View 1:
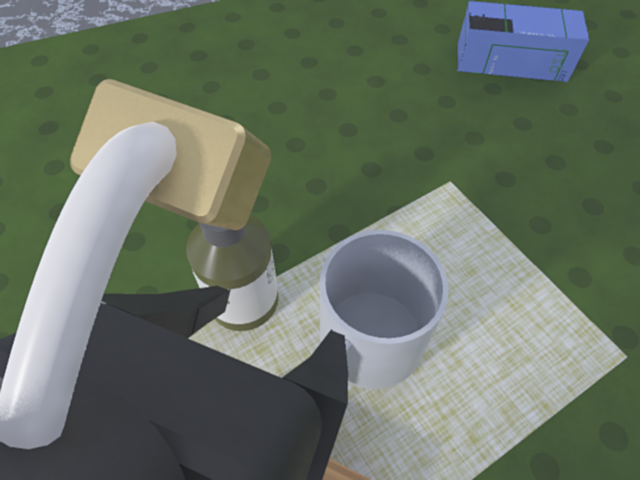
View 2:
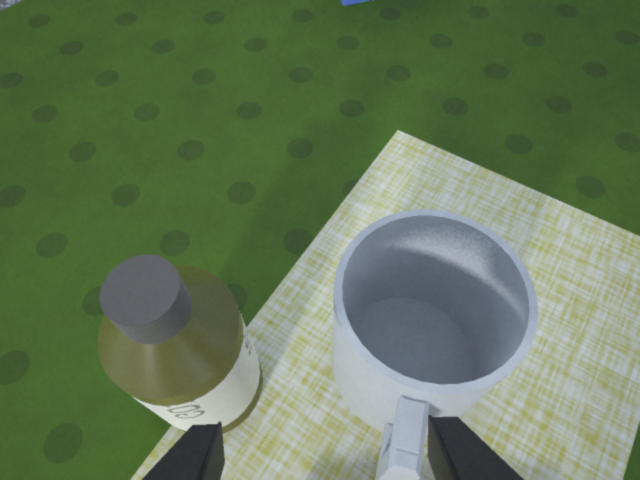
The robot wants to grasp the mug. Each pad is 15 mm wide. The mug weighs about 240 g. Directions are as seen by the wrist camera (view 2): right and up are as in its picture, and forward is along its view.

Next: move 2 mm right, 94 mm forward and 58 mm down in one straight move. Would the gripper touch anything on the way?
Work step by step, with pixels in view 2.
Path of the gripper's tip: (325, 438) to (326, 476)
Height above the table: 117 mm to 6 mm
After 31 mm, a finger hits the mug at (412, 467).
Answer: Yes.

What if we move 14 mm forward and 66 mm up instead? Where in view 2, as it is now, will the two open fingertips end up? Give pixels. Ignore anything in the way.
(232, 227) and (418, 222)
